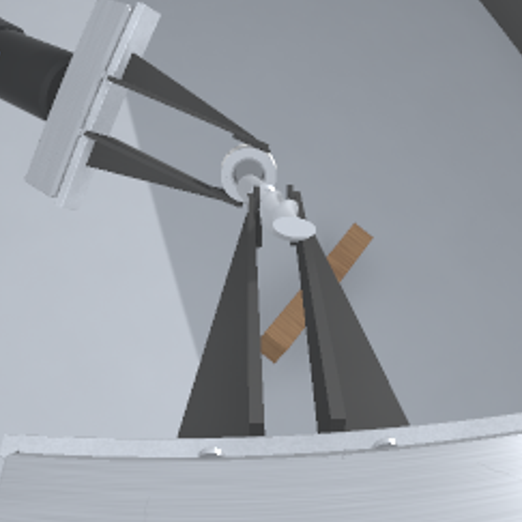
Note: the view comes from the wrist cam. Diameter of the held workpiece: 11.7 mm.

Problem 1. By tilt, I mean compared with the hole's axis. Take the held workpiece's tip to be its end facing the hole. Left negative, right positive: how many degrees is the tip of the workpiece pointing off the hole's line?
-6°

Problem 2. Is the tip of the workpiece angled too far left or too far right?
Too far left

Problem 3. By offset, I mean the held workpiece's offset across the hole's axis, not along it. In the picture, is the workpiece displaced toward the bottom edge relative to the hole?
Yes

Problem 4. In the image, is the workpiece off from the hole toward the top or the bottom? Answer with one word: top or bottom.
bottom

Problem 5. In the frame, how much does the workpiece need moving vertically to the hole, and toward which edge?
5.3 mm, toward the top edge
